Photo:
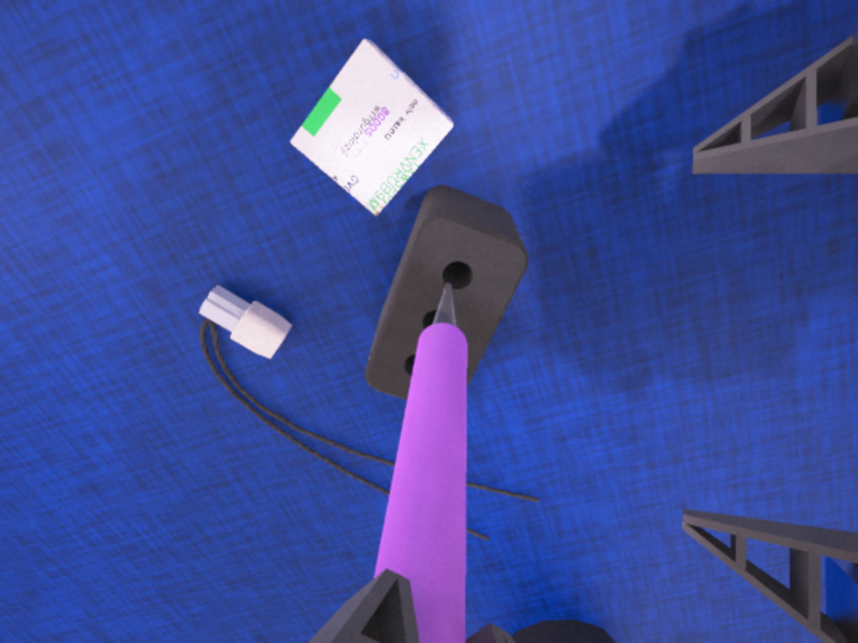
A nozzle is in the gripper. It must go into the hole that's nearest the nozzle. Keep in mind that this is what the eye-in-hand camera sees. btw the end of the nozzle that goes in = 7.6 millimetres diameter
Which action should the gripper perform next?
Tilt the nozzle's rear end 2.4 degrees right, pivoting on its tip. Move the nozzle 2.9 mm right and 2.9 mm closer to the camera. Then slide it straight in.
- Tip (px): (448, 285)
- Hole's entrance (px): (457, 275)
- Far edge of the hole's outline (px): (457, 289)
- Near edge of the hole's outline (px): (457, 261)
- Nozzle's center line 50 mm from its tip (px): (440, 371)
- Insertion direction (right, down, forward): [0.03, -0.45, 0.89]
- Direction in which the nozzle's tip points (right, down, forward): [0.07, -0.45, 0.89]
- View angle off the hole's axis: 21.7 degrees
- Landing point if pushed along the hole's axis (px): (448, 284)
